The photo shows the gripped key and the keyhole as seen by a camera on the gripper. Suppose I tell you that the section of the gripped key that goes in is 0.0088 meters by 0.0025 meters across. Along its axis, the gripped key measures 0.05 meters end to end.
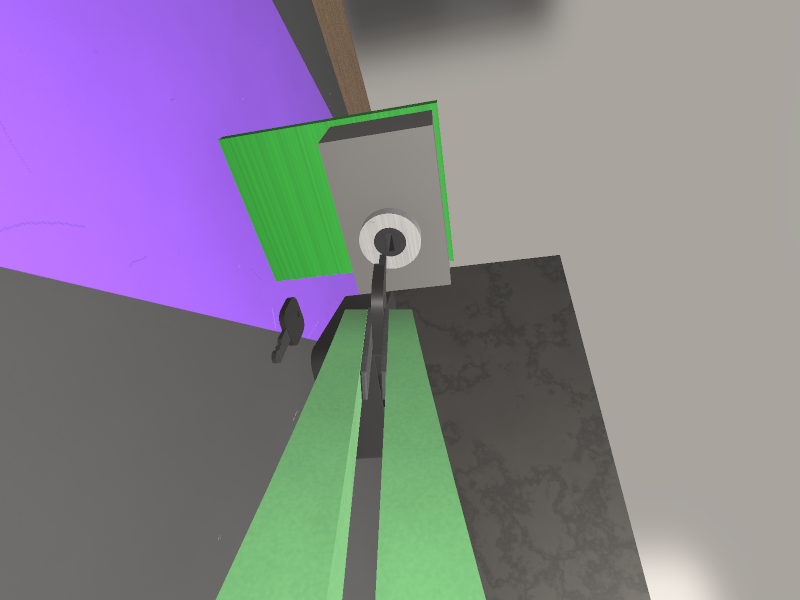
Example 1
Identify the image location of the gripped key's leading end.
(383, 261)
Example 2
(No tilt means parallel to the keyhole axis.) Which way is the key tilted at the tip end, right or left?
Left
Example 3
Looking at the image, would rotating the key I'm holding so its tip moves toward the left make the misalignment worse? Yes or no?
Yes
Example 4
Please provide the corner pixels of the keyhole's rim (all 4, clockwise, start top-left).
(385, 233), (391, 233), (394, 250), (388, 251)
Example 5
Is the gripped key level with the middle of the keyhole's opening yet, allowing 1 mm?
No
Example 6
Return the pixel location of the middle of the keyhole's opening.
(390, 242)
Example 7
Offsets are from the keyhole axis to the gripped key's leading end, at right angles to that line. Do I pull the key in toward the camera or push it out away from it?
Push it out away from the camera, 4 mm.
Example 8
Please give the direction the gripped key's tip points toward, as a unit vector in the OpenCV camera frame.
[0.00, -0.51, 0.86]
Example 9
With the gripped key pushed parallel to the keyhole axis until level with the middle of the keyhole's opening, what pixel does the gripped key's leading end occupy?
(387, 233)
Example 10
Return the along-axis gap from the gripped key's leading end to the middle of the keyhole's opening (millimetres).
24 mm
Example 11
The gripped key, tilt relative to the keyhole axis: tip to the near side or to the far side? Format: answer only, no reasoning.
Far side
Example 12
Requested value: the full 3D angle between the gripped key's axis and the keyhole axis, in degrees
7°
